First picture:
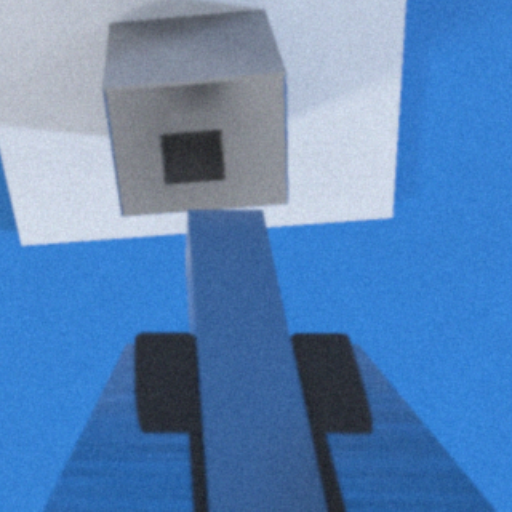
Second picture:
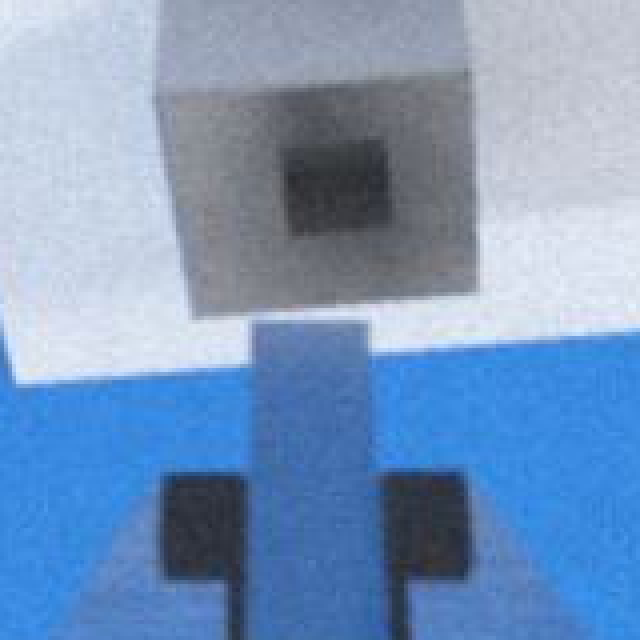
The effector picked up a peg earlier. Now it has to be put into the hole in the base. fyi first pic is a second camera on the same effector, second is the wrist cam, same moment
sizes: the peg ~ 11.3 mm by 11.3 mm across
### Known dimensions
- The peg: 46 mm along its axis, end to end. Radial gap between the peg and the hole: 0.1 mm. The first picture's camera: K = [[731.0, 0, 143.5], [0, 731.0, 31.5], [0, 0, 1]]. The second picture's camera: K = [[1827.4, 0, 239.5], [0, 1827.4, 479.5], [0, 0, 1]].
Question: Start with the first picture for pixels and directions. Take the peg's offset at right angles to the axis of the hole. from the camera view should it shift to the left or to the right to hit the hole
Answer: to the left
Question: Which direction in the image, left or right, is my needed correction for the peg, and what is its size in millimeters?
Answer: Left, 3.6 mm
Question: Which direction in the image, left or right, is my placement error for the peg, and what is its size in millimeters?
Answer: Right, 3.6 mm
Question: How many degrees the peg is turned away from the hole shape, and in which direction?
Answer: 6° clockwise
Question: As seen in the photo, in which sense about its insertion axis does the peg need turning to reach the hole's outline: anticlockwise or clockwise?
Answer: anticlockwise
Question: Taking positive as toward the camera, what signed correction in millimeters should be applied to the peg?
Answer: -2.9 mm
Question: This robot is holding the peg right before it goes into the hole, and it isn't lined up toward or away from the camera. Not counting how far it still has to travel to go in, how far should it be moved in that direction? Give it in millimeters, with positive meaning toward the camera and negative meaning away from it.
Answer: -2.9 mm
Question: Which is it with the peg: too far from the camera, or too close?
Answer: Too close to the camera, 2.9 mm.
